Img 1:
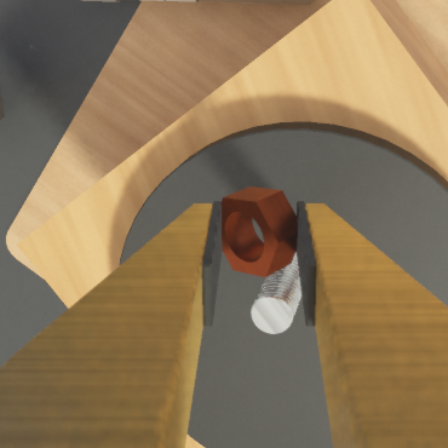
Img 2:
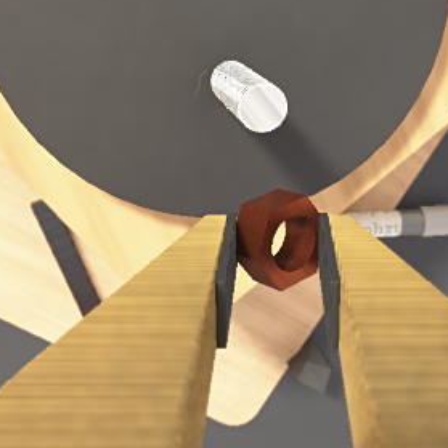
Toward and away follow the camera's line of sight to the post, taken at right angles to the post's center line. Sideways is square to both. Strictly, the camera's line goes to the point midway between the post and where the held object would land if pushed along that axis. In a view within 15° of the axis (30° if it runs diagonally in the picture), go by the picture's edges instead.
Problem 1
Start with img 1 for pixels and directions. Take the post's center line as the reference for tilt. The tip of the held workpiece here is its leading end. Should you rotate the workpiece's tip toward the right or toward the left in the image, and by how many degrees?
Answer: Toward the left, 25°
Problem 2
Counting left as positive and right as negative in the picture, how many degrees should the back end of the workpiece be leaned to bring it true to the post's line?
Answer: -25°
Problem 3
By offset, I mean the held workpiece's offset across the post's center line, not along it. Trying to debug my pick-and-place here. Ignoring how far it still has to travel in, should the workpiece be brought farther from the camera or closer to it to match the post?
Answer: Farther
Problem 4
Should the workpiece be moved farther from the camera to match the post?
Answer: Yes
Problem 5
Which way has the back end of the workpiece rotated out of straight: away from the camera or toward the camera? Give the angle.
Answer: Away from the camera, 14°
